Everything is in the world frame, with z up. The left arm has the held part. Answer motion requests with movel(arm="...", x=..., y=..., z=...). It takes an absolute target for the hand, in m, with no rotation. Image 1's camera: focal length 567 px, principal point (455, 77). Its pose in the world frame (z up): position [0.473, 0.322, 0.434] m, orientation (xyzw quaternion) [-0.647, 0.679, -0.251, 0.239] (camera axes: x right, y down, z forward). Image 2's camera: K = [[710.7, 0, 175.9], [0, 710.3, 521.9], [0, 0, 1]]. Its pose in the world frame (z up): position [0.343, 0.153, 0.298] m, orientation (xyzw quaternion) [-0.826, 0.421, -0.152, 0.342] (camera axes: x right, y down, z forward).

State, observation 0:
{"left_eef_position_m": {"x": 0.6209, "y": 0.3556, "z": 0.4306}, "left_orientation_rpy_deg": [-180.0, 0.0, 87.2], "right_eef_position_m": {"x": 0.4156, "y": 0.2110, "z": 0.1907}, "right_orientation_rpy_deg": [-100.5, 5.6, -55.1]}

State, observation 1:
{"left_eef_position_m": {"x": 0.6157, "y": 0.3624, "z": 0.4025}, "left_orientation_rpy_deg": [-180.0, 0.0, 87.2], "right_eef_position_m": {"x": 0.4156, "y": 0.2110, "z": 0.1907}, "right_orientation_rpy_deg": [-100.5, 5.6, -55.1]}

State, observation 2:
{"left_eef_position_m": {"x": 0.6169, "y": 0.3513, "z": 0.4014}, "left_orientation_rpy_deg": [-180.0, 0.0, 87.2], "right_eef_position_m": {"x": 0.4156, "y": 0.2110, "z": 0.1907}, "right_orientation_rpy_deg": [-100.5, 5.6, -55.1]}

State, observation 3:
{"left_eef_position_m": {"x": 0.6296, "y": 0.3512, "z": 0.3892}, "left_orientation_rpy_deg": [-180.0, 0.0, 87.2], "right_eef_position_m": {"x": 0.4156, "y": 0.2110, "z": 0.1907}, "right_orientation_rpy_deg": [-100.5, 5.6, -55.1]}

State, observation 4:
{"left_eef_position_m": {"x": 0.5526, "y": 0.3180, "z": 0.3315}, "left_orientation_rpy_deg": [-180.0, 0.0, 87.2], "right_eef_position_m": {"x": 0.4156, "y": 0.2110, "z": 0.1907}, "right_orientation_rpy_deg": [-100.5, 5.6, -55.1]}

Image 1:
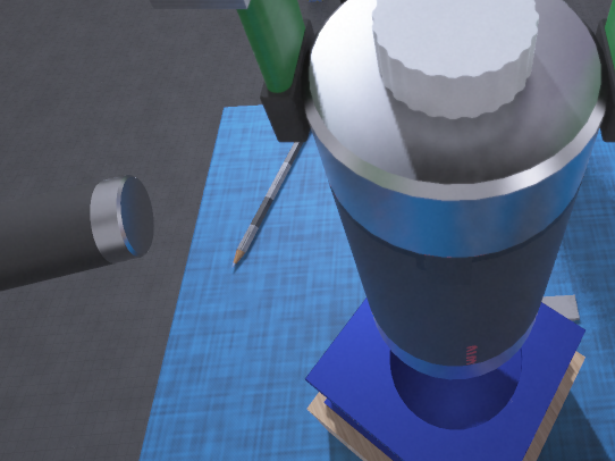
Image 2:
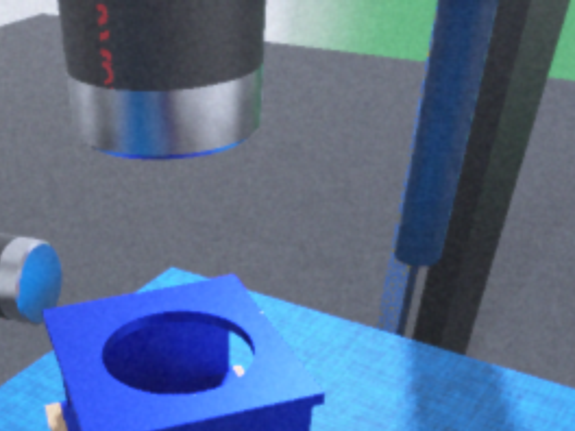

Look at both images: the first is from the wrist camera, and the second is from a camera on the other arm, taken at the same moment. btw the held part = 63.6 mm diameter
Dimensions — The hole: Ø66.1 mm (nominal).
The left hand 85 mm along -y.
movel(arm="left", x=0.5526, y=0.2330, z=0.3315)
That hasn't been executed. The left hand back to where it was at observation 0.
movel(arm="left", x=0.6209, y=0.3556, z=0.4306)
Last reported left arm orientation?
[-180.0, 0.0, 87.2]
